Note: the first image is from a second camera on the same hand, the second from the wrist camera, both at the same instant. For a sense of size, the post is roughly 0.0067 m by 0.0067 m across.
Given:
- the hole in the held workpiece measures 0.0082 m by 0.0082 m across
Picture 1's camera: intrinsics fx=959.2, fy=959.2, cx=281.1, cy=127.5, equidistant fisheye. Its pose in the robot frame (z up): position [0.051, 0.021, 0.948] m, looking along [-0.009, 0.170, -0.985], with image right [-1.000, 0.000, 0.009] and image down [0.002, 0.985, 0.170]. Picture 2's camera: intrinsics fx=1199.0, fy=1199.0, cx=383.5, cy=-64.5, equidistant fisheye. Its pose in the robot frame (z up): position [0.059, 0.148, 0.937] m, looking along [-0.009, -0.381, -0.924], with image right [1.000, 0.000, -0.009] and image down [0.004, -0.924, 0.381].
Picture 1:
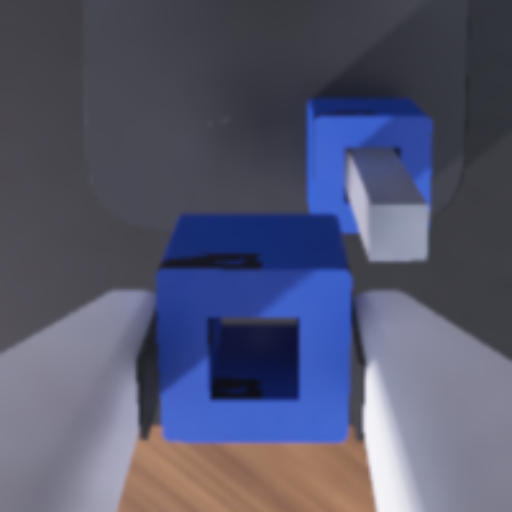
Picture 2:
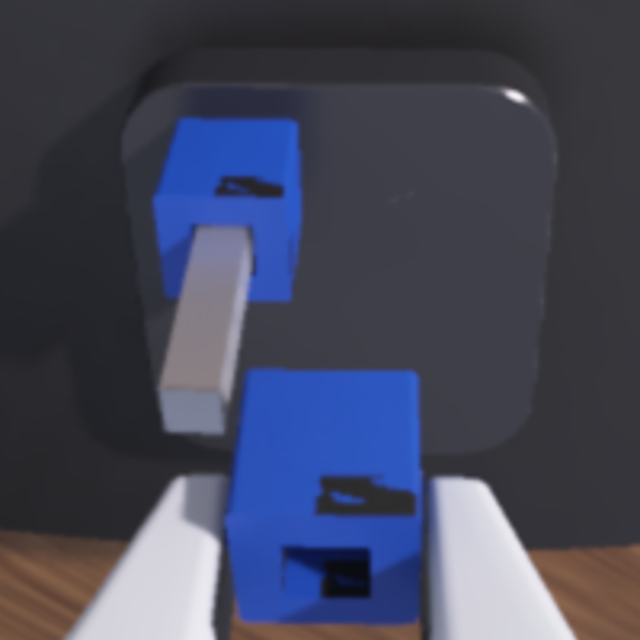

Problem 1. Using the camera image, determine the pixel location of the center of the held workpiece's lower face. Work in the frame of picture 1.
x=258, y=289

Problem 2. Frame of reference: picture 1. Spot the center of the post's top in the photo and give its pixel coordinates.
x=399, y=232

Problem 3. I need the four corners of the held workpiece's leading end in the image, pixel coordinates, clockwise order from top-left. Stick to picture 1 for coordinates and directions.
x=178, y=212, x=338, y=212, x=336, y=360, x=182, y=360

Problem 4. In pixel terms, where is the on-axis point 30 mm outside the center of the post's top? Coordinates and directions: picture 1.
x=443, y=329

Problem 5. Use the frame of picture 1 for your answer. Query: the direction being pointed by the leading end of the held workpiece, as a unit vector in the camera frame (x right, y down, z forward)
[0.00, -0.17, 0.99]

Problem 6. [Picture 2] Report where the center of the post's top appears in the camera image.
x=191, y=412

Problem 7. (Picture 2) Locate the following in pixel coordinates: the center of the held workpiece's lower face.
x=332, y=428

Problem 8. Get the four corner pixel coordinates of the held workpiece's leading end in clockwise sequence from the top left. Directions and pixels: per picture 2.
x=244, y=367, x=417, y=369, x=414, y=481, x=255, y=479

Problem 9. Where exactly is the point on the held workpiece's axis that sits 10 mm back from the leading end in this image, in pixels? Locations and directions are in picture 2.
x=329, y=499

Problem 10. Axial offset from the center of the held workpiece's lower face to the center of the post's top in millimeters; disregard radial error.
6 mm

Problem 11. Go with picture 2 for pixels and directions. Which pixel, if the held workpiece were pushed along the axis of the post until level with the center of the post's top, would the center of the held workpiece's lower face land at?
x=335, y=387

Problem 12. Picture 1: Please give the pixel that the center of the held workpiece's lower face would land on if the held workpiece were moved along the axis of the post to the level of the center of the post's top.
x=259, y=271

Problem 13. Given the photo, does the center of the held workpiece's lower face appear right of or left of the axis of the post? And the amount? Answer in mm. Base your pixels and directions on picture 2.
15 mm right

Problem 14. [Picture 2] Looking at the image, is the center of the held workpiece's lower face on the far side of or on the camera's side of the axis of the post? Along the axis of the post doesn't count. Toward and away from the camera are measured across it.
camera's side

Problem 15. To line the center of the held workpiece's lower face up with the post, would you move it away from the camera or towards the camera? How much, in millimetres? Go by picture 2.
7 mm away

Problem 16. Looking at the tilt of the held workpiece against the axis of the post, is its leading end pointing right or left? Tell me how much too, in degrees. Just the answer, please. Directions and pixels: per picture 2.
0.5 degrees left

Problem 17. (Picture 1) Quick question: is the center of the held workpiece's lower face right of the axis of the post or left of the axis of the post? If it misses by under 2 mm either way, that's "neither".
left
